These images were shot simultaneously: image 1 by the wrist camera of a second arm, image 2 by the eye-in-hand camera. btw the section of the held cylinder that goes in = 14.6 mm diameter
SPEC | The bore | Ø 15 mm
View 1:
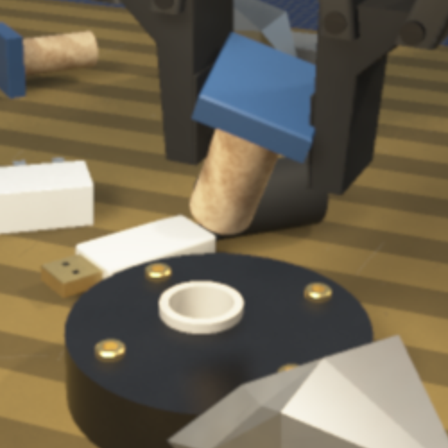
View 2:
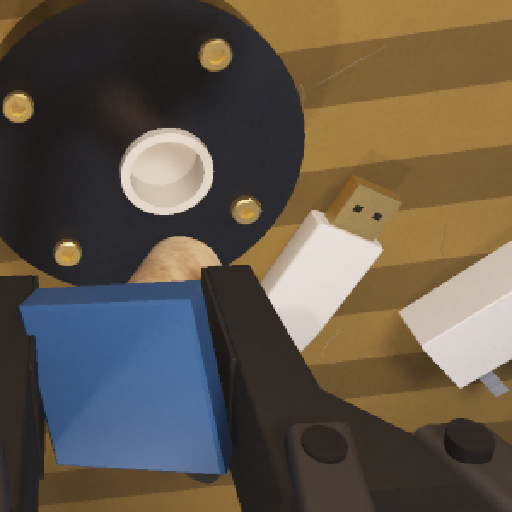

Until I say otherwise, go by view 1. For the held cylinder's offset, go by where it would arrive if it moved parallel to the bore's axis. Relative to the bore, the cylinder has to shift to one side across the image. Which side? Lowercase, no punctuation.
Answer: left

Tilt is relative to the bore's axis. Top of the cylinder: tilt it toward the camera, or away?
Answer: Away

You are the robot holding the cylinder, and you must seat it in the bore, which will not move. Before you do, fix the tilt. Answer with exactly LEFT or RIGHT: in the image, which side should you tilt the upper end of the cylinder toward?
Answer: LEFT

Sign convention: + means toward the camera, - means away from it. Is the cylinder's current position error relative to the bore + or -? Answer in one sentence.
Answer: The error is -.

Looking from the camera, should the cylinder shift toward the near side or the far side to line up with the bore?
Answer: Near side

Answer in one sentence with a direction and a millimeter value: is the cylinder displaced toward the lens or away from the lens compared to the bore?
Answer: It is displaced 9.8 mm away from the lens.
